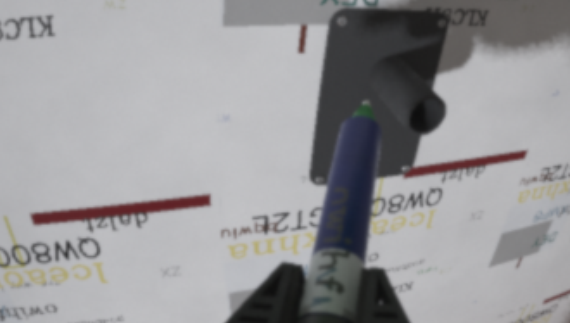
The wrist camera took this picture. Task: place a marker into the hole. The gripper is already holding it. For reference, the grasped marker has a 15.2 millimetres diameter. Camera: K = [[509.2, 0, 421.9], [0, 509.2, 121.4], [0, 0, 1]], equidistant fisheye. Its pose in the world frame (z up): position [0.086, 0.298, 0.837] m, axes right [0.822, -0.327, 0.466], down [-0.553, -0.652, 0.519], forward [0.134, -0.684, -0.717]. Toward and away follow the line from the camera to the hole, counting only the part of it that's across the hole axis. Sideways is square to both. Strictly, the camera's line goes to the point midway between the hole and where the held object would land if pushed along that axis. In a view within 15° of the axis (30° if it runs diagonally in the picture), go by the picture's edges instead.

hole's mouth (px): (426, 116)
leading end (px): (367, 101)
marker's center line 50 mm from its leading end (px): (350, 189)
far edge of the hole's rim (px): (434, 126)
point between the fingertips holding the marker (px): (334, 278)
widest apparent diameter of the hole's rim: 39 px
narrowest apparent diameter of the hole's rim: 28 px
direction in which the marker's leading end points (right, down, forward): [0.02, -0.58, 0.81]
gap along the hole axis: 4.9 mm
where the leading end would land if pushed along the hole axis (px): (362, 95)

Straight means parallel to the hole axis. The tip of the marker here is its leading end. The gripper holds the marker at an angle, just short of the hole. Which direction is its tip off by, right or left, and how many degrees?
Right, 24.2 degrees

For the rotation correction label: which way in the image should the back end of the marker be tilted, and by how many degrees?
Right, 24.2°

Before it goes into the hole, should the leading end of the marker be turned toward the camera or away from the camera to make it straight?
toward

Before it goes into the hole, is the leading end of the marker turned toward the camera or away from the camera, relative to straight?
away

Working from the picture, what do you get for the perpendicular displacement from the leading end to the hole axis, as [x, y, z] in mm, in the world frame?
[19.7, -29.1, 0.0]

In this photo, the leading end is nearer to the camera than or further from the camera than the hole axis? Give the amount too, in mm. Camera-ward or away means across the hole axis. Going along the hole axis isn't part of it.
nearer, 31.9 mm

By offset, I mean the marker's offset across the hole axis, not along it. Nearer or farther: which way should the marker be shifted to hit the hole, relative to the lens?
Farther

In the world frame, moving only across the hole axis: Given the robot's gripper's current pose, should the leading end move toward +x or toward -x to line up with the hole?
+x

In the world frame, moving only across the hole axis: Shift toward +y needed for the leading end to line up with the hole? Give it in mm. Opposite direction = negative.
-29.1
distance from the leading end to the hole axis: 35.1 mm
